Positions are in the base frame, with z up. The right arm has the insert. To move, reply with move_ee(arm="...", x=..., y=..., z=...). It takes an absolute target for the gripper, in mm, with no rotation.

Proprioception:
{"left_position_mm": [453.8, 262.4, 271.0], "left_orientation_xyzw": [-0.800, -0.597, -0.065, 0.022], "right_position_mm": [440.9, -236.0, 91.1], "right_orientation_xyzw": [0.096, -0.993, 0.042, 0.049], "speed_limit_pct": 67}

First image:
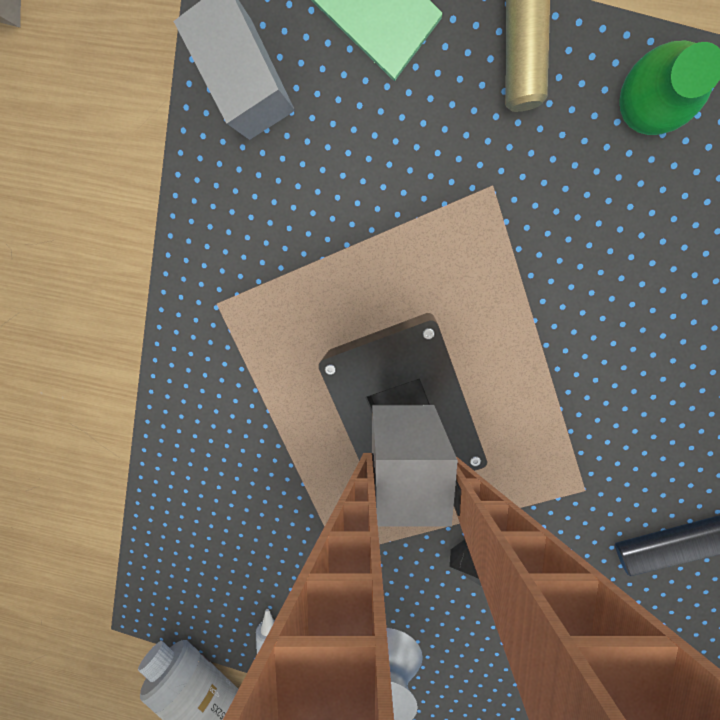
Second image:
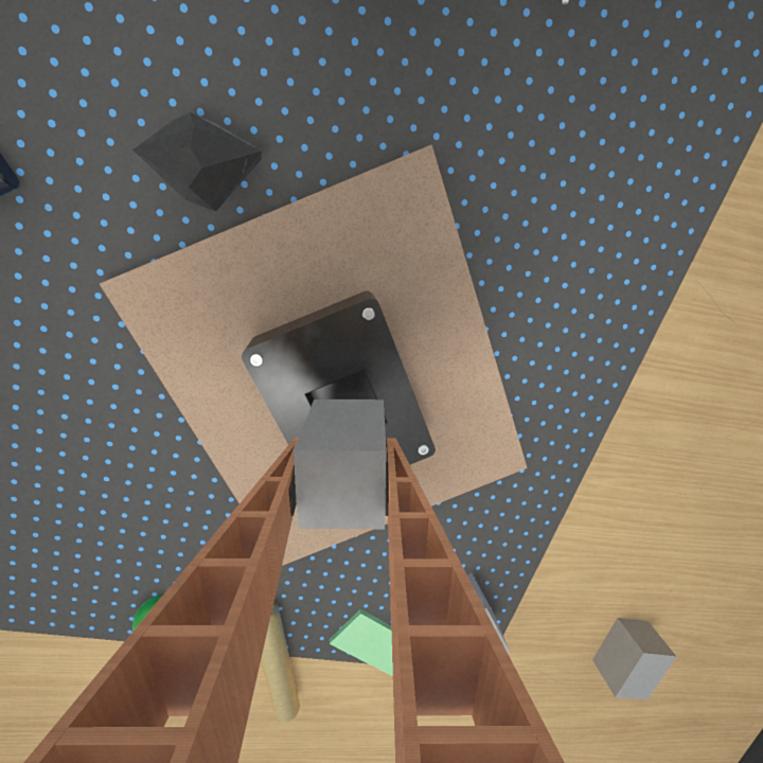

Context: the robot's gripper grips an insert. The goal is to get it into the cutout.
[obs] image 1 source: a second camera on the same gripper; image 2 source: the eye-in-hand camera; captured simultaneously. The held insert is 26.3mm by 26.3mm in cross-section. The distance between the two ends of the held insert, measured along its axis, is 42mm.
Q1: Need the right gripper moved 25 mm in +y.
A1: move_ee(arm="right", x=440.9, y=-211.0, z=91.1)
